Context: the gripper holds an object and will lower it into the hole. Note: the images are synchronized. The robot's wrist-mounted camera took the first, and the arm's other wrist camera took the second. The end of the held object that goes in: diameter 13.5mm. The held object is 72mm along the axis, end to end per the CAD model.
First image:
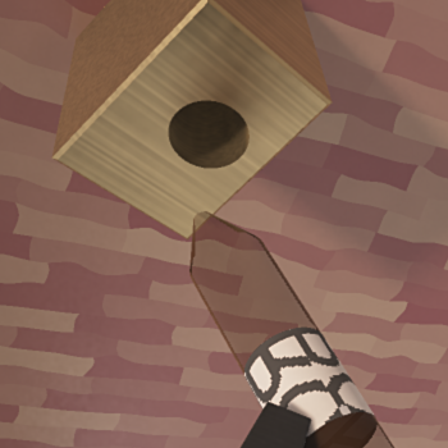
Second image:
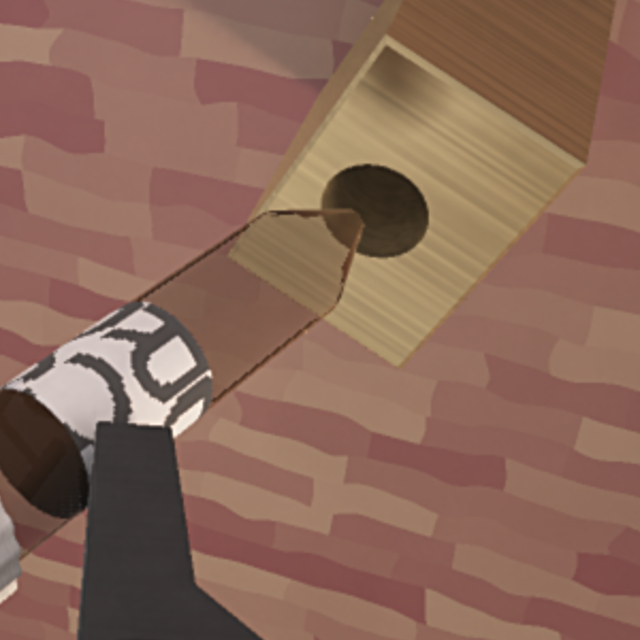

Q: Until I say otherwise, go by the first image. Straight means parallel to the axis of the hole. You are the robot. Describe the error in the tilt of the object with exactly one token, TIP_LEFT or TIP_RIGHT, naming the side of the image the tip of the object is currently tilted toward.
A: TIP_LEFT

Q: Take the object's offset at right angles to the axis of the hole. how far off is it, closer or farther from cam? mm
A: farther, 8.0 mm

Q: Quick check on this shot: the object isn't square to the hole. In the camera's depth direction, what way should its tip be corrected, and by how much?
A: Away from the camera, 7°

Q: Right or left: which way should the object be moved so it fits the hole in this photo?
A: right

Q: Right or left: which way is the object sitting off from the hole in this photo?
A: left

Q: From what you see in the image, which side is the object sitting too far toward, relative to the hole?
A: The left
